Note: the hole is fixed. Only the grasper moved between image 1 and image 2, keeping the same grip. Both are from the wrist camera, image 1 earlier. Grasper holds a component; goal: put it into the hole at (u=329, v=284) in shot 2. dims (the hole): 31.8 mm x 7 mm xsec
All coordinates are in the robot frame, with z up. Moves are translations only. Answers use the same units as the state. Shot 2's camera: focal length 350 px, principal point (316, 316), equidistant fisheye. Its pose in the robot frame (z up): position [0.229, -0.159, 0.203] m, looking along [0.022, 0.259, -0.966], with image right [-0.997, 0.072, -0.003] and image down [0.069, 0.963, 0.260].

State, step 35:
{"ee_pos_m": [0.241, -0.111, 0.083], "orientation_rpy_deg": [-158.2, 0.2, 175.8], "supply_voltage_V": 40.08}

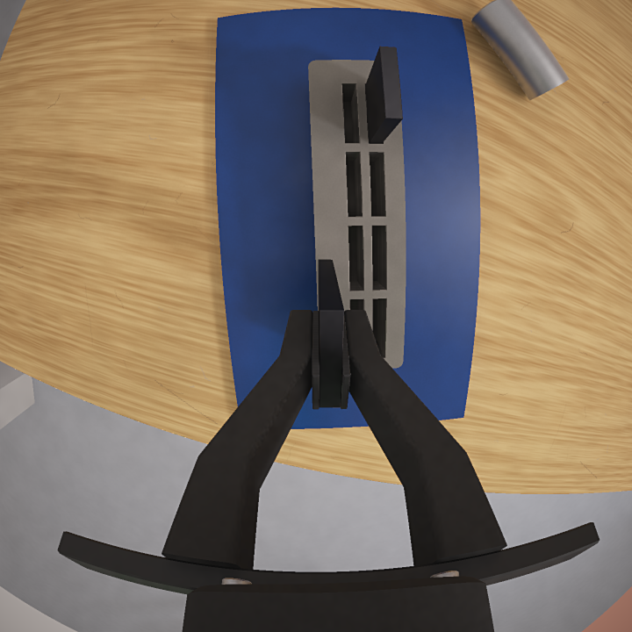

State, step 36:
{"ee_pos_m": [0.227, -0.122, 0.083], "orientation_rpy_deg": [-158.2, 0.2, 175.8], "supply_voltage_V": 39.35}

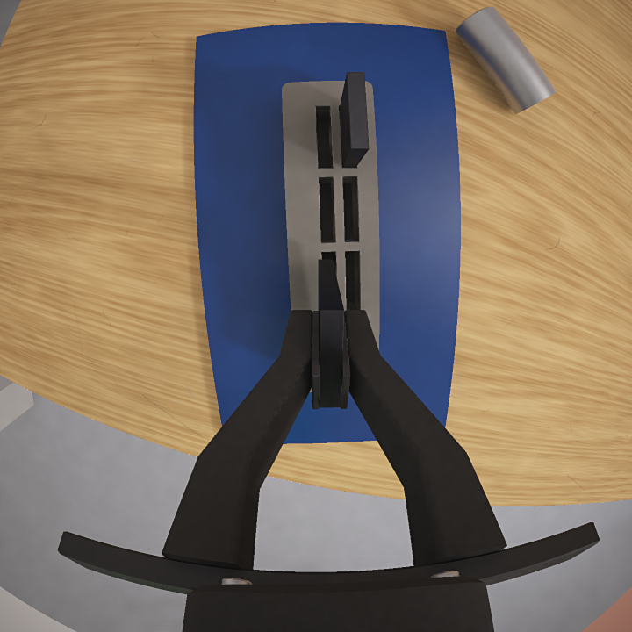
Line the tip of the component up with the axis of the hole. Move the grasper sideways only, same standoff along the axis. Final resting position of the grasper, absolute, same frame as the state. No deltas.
[0.224, -0.124, 0.083]

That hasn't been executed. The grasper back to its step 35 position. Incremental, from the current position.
[0.014, 0.011, 0.000]

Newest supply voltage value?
39.35 V
